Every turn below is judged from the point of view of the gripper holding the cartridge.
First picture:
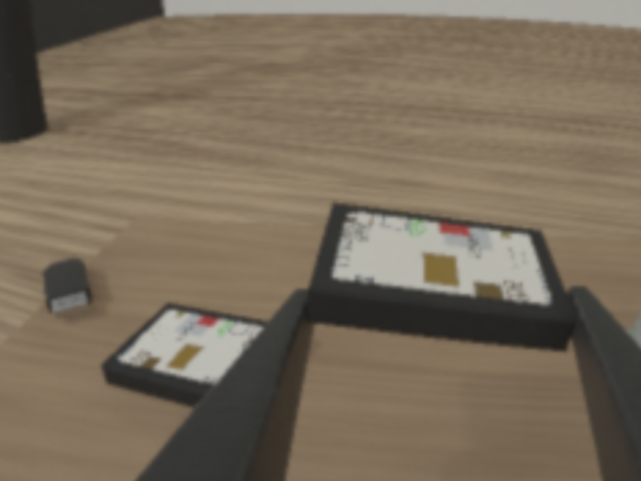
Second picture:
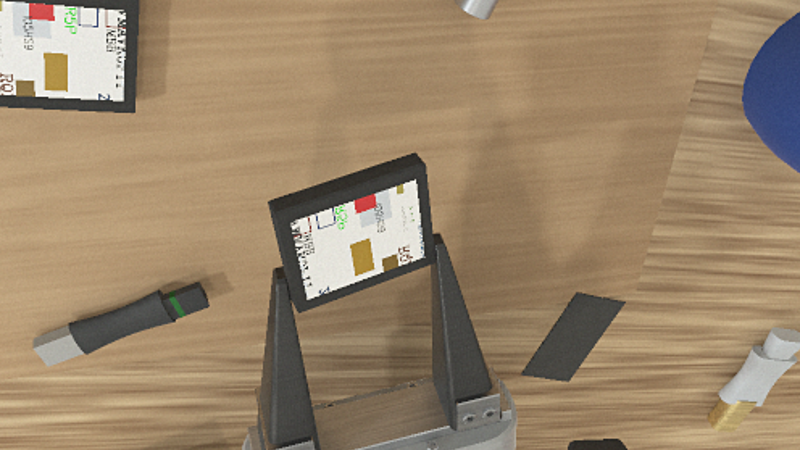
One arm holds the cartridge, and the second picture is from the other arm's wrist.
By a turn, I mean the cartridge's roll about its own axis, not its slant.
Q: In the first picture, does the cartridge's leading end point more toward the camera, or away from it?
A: away
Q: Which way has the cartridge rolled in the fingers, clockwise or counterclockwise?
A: clockwise
